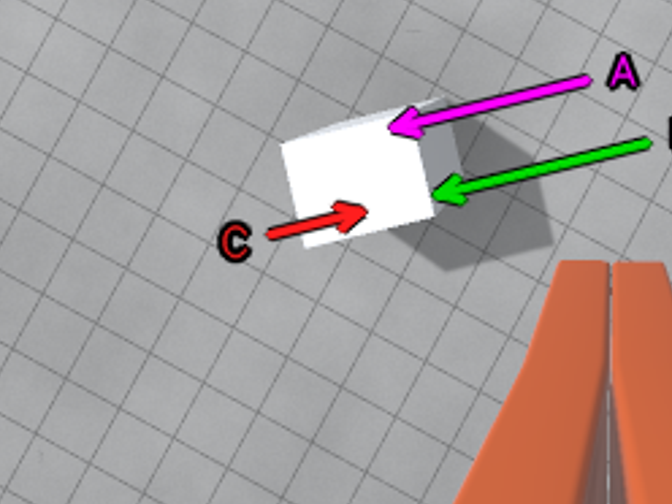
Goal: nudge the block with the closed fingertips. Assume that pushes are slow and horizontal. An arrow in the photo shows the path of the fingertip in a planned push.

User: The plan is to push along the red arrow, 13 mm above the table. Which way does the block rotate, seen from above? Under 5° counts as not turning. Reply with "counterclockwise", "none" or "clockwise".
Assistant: counterclockwise

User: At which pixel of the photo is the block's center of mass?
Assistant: [381, 165]

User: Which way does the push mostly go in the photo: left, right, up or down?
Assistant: right

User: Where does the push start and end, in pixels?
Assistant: From [270, 234] to [360, 212]
